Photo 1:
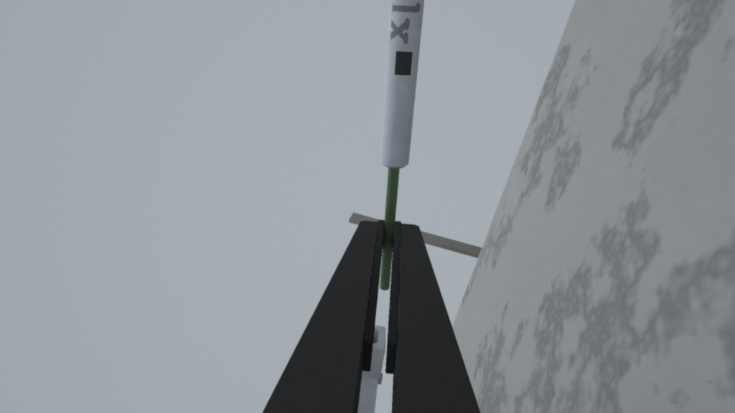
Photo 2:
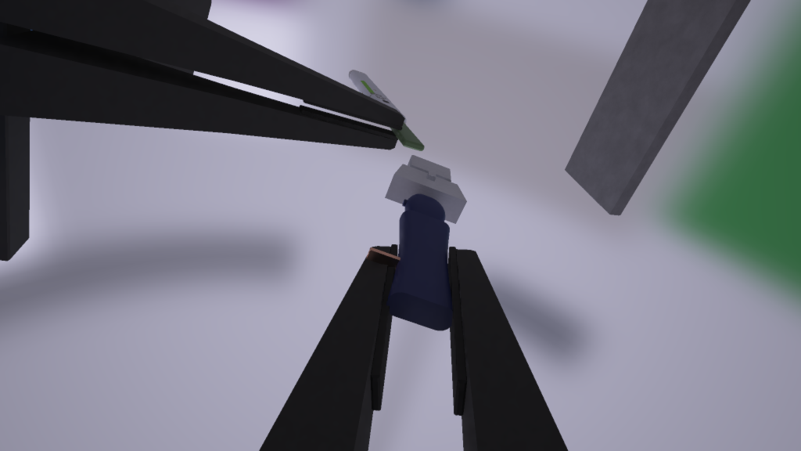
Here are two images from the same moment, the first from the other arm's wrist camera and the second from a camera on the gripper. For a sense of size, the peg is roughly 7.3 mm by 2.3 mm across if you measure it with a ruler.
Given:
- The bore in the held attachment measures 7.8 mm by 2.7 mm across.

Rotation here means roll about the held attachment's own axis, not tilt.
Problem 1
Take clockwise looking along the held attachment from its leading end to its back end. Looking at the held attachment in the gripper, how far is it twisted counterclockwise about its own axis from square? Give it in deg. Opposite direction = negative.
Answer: 20
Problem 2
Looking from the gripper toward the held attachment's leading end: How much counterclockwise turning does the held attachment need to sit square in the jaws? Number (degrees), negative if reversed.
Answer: 20
